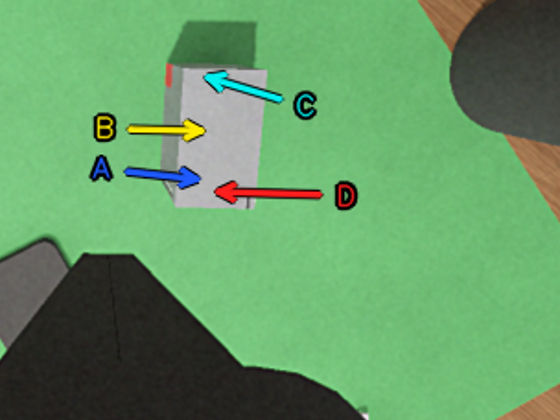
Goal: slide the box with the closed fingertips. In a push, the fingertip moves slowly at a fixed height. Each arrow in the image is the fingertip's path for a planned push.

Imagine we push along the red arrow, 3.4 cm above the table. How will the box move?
It slides, and turns clockwise by about 25° (seen from above).
